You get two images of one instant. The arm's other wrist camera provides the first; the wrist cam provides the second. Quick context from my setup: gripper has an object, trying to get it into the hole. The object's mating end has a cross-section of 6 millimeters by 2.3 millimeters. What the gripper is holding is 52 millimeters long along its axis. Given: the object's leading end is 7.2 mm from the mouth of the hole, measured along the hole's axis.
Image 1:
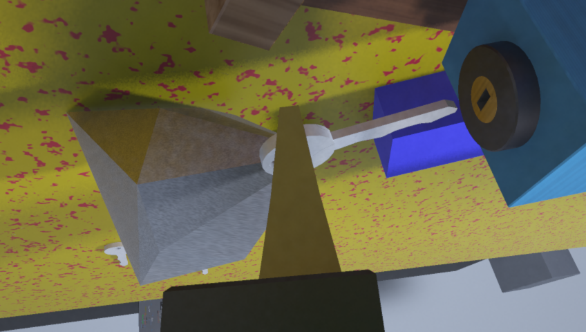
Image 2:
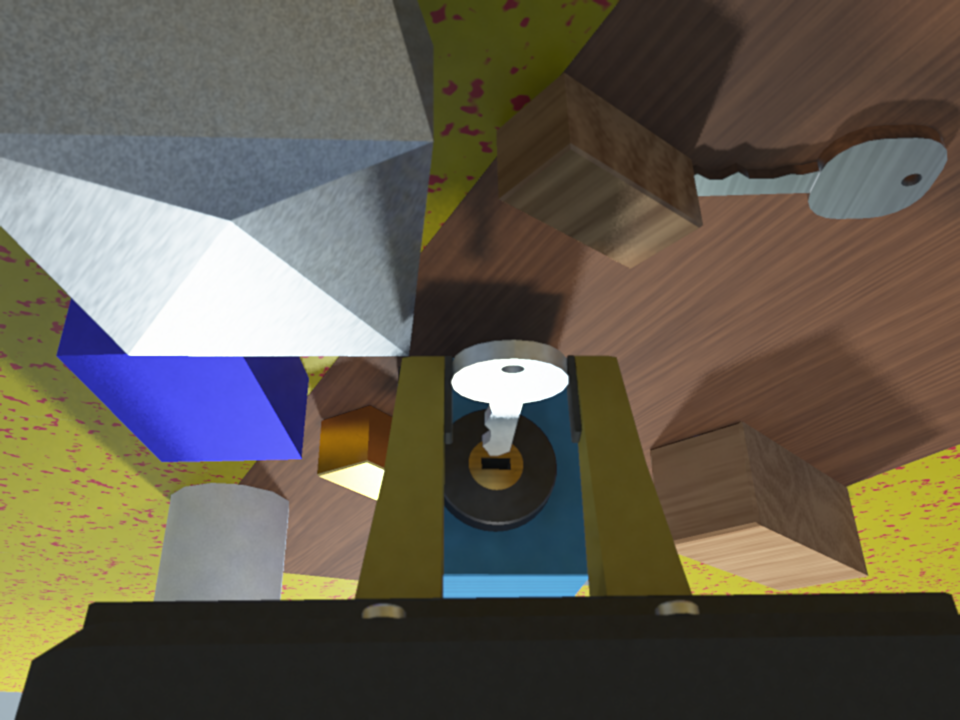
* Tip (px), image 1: (454,106)
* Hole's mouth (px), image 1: (483,99)
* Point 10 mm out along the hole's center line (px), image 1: (445,107)
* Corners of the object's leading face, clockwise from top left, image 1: (453,101), (457,108), (455,112), (451,104)
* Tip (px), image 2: (494,450)
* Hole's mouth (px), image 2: (496,463)
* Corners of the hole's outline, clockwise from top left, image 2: (481,457), (510,457), (510,469), (481,469)
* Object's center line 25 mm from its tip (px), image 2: (502,409)
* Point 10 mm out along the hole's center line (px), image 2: (500,446)
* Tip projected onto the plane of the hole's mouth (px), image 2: (491,462)
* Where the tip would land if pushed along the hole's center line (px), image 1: (481,101)
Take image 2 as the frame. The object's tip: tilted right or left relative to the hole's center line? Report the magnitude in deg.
1° right
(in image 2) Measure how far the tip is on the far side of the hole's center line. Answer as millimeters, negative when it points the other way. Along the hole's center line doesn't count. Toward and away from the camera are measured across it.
0.0
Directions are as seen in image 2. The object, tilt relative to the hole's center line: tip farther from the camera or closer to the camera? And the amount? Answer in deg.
5° farther
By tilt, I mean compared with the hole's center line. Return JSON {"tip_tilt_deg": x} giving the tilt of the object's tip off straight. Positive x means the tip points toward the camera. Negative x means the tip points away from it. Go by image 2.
{"tip_tilt_deg": -5}
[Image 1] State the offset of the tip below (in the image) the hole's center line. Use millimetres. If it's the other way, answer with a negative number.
0.3
